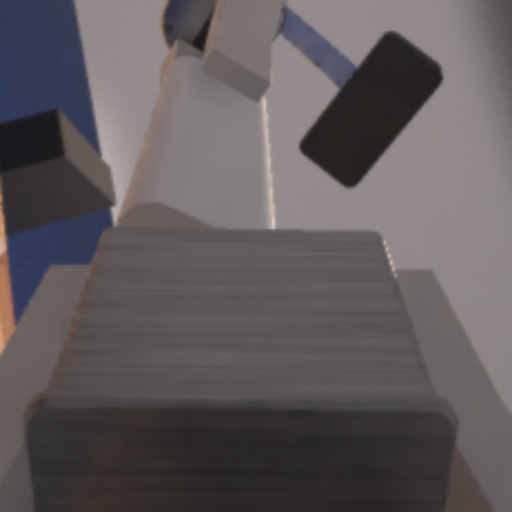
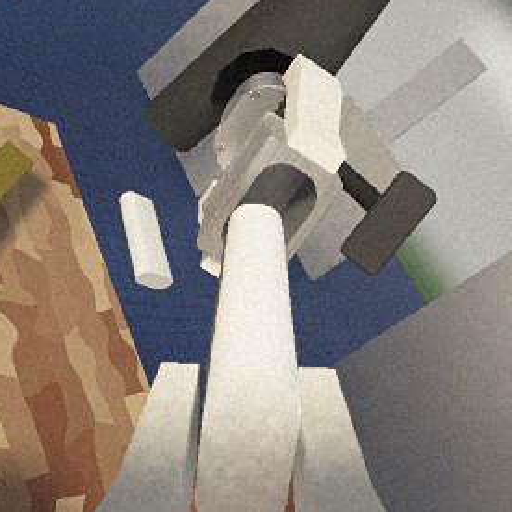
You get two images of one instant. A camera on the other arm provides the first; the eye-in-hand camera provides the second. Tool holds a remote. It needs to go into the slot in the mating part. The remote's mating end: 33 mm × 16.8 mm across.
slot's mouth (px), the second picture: (268, 216)
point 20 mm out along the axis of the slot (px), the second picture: (269, 238)
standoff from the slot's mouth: 14.0 mm
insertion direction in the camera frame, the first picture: [0.01, 0.33, -0.94]
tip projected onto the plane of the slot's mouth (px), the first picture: (189, 307)
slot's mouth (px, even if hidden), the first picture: (241, 305)
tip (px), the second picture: (252, 252)
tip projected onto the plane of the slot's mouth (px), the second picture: (252, 235)
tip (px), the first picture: (194, 260)

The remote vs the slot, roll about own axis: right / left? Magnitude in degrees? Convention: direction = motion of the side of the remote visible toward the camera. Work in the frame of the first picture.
27 deg right
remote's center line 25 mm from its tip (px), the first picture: (202, 195)

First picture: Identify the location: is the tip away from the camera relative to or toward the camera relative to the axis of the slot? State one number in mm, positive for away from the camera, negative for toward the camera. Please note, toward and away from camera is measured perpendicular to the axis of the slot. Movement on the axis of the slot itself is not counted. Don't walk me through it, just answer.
+1.0

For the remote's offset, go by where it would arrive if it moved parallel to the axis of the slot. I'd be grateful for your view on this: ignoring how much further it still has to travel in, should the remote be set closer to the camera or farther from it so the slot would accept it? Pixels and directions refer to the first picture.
closer
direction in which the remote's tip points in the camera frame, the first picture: [0.01, 0.33, -0.94]

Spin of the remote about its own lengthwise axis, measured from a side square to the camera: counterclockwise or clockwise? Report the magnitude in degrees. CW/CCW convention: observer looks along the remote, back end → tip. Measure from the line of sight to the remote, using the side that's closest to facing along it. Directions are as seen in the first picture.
21 deg counterclockwise

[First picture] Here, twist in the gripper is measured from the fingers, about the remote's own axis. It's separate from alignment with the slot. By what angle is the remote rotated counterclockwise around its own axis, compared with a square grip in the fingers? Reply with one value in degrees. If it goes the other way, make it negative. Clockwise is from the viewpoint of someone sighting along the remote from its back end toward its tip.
-4
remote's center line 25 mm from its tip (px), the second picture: (251, 289)

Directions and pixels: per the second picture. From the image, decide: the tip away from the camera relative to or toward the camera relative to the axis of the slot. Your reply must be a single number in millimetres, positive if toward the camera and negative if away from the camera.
-7.2

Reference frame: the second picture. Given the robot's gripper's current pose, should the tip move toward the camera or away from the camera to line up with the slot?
toward
